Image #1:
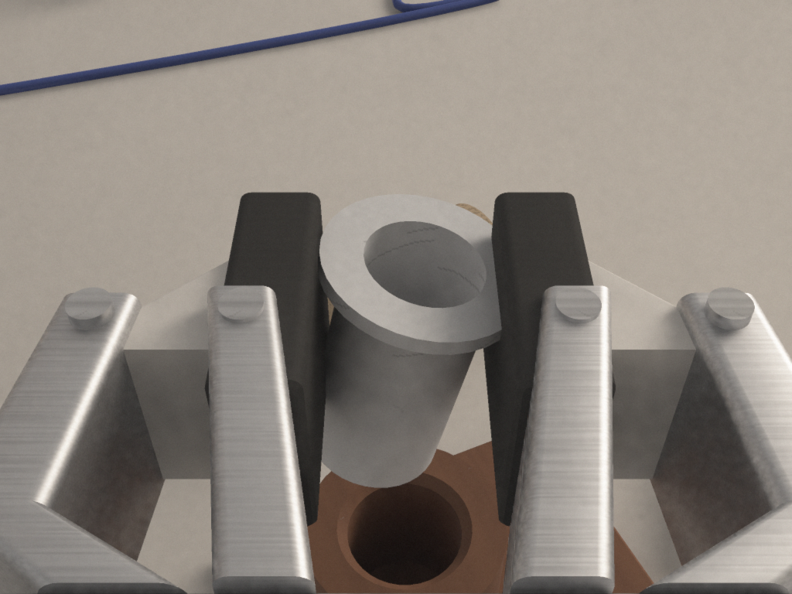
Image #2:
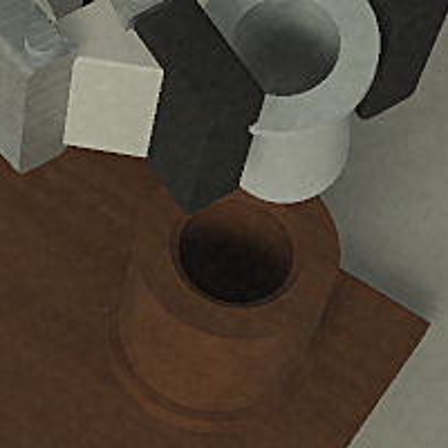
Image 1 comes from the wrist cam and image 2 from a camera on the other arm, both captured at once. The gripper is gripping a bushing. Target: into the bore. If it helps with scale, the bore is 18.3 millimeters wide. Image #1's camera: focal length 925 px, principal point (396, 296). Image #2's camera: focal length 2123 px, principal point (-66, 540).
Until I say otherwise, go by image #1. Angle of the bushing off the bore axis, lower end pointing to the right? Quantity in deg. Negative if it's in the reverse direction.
-12
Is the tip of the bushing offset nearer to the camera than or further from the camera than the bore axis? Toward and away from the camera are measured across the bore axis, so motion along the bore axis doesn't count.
Nearer
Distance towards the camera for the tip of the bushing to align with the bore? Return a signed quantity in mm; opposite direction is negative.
-1
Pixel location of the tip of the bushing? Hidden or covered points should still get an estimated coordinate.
(372, 431)
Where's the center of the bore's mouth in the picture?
(404, 526)
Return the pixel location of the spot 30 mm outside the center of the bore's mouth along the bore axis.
(406, 408)
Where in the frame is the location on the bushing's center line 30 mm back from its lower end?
(421, 276)
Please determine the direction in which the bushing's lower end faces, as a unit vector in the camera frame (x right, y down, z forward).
[-0.20, 0.70, 0.68]
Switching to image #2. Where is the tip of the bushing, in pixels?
(286, 144)
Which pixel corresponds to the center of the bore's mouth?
(237, 246)
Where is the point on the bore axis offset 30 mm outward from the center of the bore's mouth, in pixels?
(267, 149)
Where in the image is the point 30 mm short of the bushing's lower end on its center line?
(285, 53)
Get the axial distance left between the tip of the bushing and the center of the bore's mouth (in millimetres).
26 mm
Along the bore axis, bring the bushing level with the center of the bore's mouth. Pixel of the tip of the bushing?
(258, 228)
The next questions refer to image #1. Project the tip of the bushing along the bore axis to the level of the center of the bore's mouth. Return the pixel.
(375, 531)
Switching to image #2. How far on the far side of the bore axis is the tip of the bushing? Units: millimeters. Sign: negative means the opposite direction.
4
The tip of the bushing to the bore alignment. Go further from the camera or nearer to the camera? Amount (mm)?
Nearer, 4 mm
